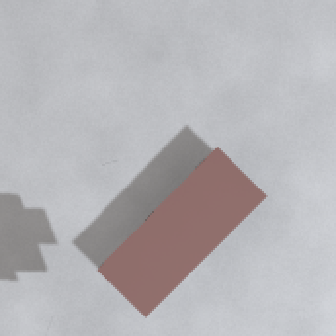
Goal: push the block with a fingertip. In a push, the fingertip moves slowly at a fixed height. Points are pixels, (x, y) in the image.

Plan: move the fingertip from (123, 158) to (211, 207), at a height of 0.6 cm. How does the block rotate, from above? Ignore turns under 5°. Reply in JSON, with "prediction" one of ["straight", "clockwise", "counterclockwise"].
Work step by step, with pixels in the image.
In the image, it goes mostly right.
The center of mass is at (180, 232).
The push's line passes above the center of mass.
Pushing right, above the center of mass, turns it clockwise.
Answer: {"prediction": "clockwise"}
